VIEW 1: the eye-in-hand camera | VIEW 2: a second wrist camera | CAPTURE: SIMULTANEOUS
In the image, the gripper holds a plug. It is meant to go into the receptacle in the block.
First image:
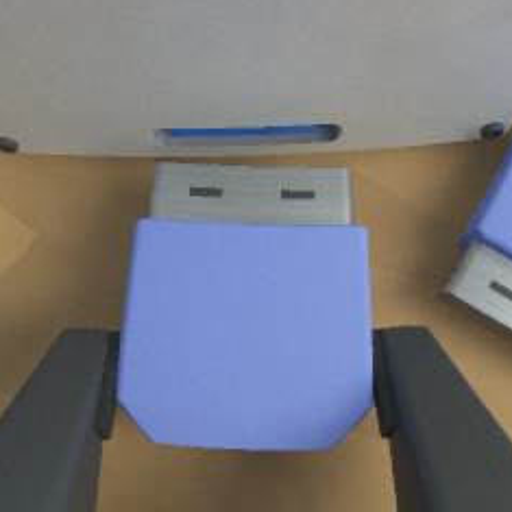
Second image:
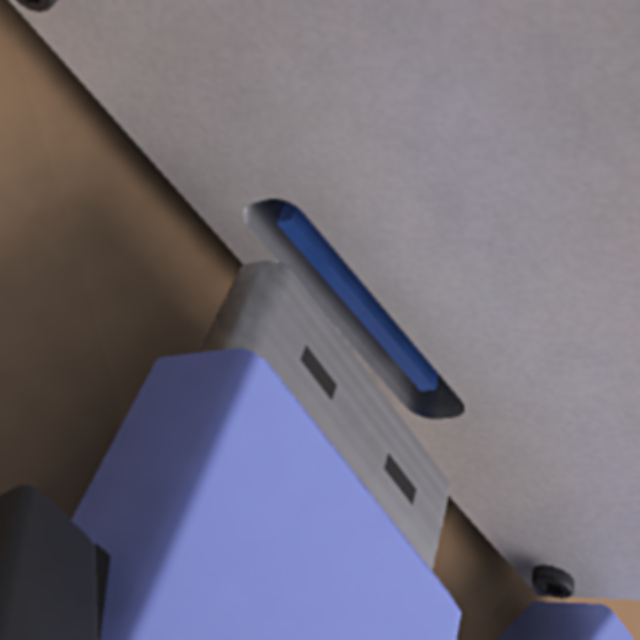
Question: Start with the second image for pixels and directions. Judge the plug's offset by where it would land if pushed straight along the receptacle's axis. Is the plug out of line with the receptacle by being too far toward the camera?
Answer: No

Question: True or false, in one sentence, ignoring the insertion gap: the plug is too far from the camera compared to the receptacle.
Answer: True, it is too far from the camera.

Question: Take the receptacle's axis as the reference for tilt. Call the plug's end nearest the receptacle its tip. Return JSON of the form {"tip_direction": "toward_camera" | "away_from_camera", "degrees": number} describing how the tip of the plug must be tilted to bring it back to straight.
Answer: {"tip_direction": "toward_camera", "degrees": 2}

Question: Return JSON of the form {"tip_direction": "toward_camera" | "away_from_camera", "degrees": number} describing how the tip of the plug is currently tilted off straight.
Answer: {"tip_direction": "away_from_camera", "degrees": 2}

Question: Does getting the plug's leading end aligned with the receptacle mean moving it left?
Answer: yes

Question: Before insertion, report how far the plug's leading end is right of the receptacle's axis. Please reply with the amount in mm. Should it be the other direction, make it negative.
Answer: 1.0

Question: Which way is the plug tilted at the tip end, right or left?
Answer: Right

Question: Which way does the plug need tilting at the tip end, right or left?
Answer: Left

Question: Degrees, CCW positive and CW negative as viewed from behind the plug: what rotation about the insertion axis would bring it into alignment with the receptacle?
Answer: 3°

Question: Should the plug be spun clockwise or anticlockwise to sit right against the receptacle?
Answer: anticlockwise
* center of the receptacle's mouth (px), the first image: (245,137)
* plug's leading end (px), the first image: (252,172)
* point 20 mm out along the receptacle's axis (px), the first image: (246,245)
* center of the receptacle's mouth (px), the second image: (357,315)
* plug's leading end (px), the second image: (348,381)
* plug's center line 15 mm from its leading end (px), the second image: (298,528)
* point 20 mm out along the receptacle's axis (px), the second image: (299,502)
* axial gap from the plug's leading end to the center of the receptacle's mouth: 7.0 mm
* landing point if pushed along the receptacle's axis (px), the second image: (365,323)
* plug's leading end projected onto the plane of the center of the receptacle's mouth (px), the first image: (252,136)
